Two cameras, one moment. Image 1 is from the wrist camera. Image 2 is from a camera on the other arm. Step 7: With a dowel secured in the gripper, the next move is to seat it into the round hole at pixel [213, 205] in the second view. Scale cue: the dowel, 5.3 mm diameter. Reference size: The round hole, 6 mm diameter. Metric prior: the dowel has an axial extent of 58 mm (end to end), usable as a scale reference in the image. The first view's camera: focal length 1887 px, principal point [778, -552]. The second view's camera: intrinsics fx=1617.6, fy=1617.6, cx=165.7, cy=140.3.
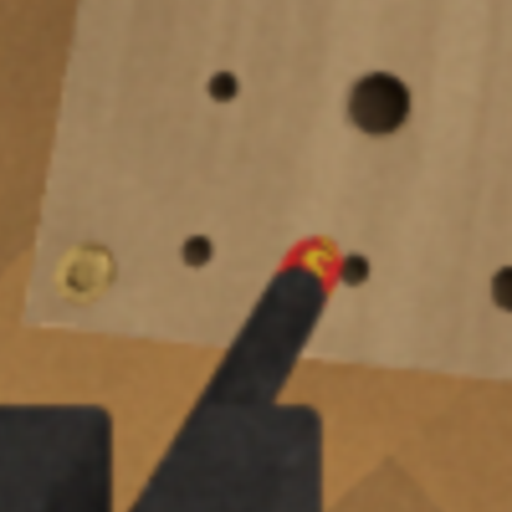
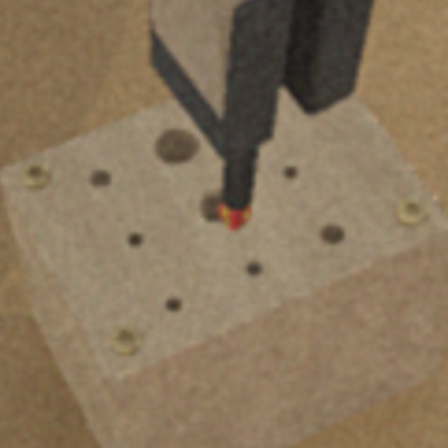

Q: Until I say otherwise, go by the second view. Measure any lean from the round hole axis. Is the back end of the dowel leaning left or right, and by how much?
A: Right, 5°
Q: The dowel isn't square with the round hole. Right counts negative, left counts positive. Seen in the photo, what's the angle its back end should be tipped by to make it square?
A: 5°
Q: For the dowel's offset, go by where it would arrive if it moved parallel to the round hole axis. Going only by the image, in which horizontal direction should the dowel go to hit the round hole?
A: Leftward
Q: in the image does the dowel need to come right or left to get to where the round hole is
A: left
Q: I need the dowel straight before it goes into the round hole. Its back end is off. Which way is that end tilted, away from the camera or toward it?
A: Toward the camera.
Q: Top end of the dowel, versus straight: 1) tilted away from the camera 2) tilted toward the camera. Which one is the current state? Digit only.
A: 2
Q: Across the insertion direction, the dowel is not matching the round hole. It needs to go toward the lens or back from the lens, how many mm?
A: Back from the lens, 11.1 mm.
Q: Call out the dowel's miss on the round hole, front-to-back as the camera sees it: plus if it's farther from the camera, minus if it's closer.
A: -11.1 mm
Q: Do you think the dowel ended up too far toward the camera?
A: Yes
